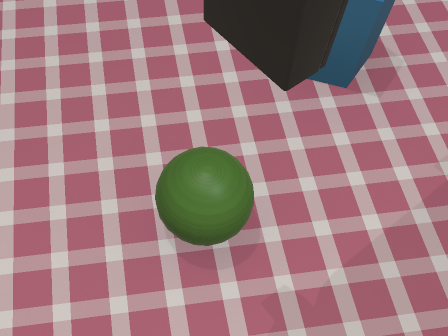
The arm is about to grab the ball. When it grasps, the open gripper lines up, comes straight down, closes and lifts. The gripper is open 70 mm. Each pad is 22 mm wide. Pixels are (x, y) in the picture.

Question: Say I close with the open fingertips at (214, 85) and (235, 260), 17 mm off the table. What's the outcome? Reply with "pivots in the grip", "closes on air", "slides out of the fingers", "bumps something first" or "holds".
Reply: holds
